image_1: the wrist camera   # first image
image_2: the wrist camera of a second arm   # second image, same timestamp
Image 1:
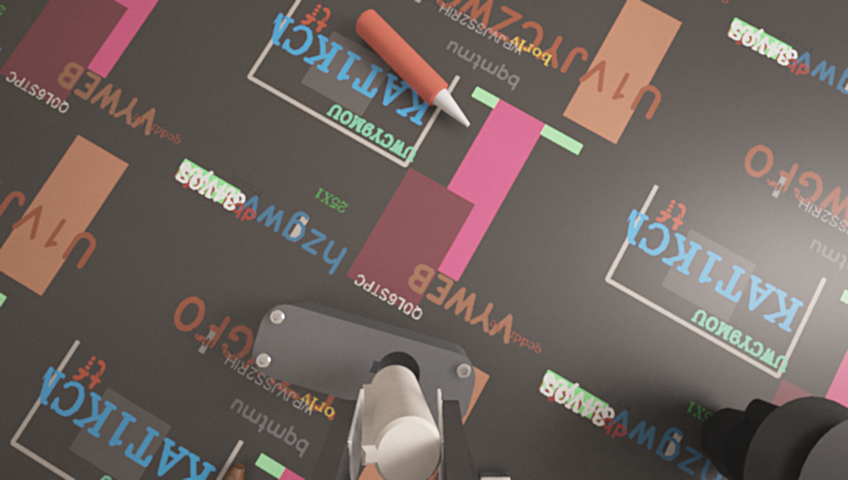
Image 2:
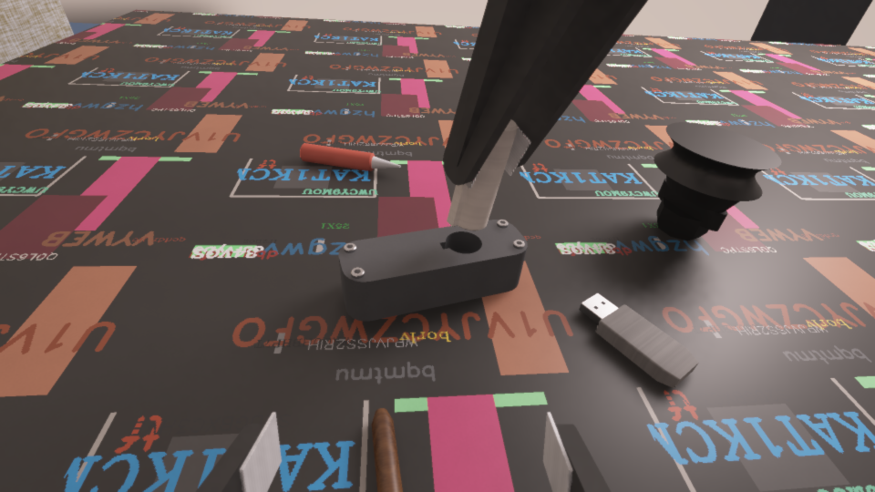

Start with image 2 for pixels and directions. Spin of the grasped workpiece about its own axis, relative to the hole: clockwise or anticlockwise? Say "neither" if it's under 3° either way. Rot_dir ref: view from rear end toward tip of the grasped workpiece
Anticlockwise
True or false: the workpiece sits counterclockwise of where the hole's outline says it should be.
True.
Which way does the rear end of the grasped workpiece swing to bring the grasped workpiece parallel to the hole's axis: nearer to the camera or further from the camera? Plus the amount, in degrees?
4.1° nearer
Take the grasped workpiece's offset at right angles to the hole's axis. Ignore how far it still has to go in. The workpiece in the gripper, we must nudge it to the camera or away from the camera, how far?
Away from the camera, 2 mm.
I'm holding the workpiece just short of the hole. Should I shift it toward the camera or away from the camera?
I should shift it away from the camera.
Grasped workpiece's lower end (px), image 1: (394, 388)
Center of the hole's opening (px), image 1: (398, 373)
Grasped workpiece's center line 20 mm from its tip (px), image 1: (399, 410)
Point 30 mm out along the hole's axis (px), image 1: (391, 399)
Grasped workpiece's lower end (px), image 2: (468, 221)
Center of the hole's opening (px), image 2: (463, 242)
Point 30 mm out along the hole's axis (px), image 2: (471, 184)
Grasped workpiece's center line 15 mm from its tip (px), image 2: (476, 191)
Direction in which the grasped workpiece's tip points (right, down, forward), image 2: [-0.20, 0.80, 0.56]
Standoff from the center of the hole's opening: 13 mm
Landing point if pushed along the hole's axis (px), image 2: (465, 244)
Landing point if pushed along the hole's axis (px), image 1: (396, 378)
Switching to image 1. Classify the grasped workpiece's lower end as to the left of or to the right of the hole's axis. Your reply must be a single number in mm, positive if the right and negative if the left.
-1
